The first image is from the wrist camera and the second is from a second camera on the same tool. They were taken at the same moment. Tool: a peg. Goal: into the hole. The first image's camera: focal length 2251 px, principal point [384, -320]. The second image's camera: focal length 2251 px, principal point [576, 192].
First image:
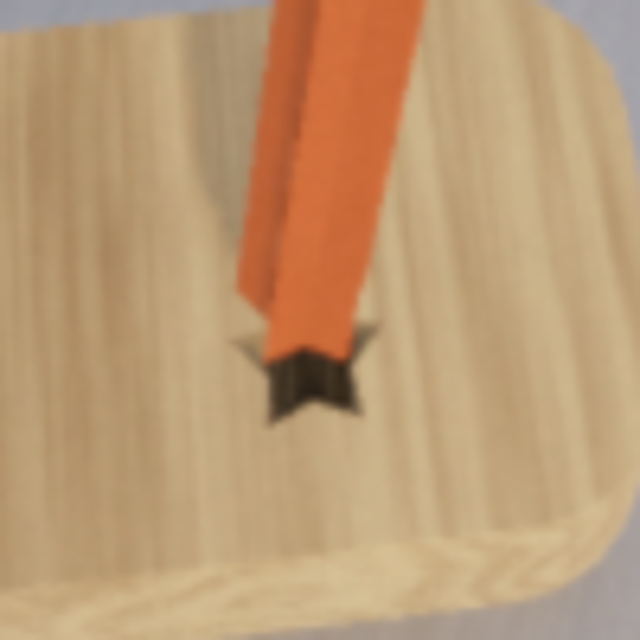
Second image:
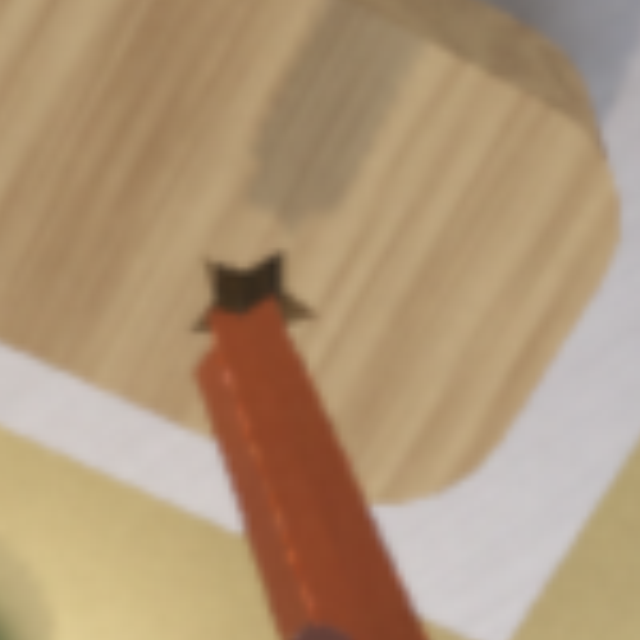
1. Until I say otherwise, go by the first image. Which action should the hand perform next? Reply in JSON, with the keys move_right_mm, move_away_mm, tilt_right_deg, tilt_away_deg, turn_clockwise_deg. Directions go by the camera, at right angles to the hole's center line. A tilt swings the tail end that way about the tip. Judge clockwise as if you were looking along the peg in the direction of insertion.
{"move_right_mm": 0.3, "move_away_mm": -0.2, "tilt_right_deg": -7, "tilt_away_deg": -9, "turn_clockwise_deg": -2}
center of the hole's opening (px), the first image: [308, 357]
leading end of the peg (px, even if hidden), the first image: [300, 312]
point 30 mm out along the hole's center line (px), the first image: [295, 174]
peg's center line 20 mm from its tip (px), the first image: [332, 131]
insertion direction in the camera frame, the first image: [0.00, 0.56, 0.83]
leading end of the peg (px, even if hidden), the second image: [244, 343]
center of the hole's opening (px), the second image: [251, 304]
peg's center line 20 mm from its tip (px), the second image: [286, 452]
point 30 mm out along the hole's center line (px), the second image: [230, 497]
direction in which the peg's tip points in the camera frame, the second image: [-0.27, -0.29, 0.92]
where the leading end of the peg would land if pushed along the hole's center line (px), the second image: [249, 299]
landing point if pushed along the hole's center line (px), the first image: [303, 353]
